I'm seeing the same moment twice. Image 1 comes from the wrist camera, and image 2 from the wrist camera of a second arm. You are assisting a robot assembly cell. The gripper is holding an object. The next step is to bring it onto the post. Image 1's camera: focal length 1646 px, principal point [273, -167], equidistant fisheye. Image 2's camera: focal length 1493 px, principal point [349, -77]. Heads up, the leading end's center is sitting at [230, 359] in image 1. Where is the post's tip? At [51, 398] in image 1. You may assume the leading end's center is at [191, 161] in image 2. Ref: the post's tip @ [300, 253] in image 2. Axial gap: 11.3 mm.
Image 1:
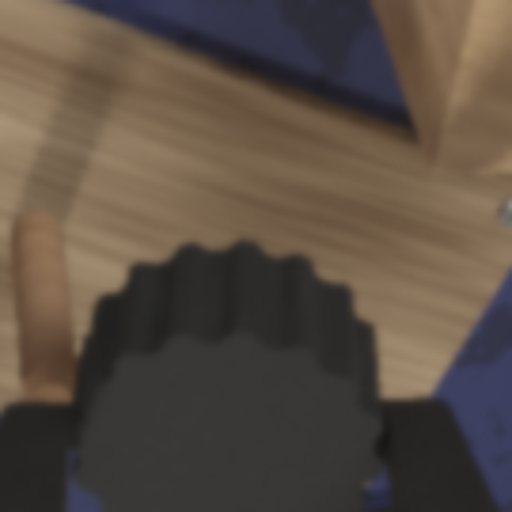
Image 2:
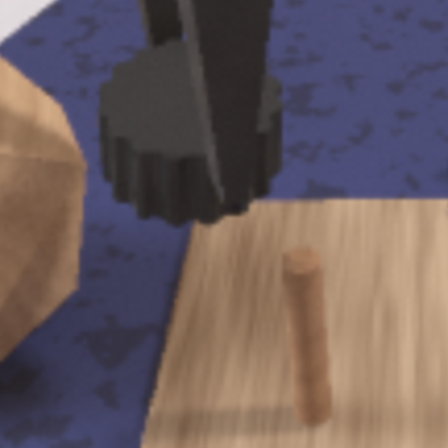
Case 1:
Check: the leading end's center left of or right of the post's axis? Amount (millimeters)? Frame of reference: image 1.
20.3 mm right
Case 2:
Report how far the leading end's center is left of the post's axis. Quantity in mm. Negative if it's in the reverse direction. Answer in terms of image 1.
-20.3
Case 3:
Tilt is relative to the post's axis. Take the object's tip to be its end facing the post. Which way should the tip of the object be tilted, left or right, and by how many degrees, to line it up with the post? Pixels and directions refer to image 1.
Left, 10 degrees
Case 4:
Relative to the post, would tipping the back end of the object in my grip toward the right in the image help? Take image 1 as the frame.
Yes
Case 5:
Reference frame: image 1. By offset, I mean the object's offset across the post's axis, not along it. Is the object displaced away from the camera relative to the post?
No
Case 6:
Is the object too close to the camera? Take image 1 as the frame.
Yes.
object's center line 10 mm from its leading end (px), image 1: [227, 420]
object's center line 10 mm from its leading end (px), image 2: [190, 119]
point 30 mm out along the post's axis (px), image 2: [288, 106]
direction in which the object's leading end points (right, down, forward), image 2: [-0.05, 0.82, 0.57]
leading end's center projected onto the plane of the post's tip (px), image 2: [197, 213]
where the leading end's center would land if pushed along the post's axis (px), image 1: [215, 300]
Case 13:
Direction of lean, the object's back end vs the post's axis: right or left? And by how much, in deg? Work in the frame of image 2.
4 degrees right
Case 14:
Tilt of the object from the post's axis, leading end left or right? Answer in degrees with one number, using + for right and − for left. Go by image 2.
-4
